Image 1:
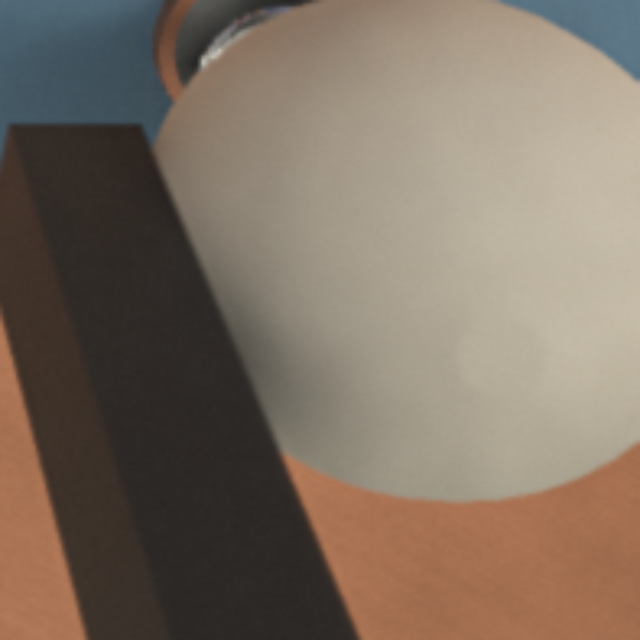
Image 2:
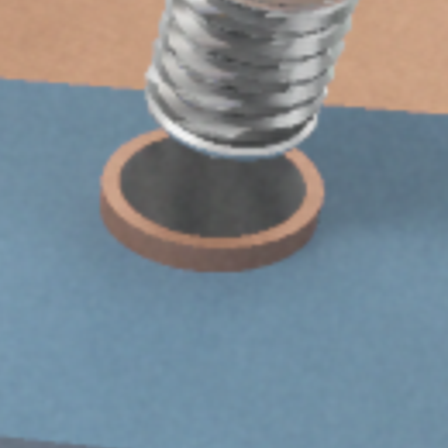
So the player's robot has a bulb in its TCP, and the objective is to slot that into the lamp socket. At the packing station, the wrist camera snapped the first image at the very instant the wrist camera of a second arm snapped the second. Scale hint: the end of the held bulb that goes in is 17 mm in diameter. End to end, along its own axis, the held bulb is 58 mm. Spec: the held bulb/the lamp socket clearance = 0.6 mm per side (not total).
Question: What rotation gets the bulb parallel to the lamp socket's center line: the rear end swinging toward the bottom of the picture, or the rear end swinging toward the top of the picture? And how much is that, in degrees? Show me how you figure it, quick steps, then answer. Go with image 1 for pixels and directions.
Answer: Leading end at x=281, y=82
50 mm back along its center line: x=456, y=301
If it were straight, that would be at x=532, y=359
The difference has a component of 51.9 px toward the top of the picture
At about 12.83 px/mm, that's 51.9 / 12.83 = 4.0 mm
Its rear end leans asin(4.0 / 50) = 5° that way, so its leading end points toward the bottom of the picture
=> down, 5 deg
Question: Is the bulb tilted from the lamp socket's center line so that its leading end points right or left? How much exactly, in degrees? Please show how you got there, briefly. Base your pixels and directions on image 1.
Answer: Leading end at x=281, y=82
50 mm back along its center line: x=456, y=301
If it were straight, that would be at x=532, y=359
The difference has a component of 83.7 px left
At about 15.19 px/mm, that's 83.7 / 15.19 = 5.5 mm
Its rear end leans asin(5.5 / 50) = 6° that way, so its leading end points right
=> right, 6 deg
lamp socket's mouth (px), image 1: x=261, y=47
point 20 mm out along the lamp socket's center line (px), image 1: x=332, y=124
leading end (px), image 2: x=228, y=108
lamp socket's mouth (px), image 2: x=212, y=183
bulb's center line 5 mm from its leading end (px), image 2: x=241, y=63
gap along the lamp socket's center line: 7.8 mm
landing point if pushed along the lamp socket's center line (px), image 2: x=217, y=179
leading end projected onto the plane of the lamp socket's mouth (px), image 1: x=255, y=54
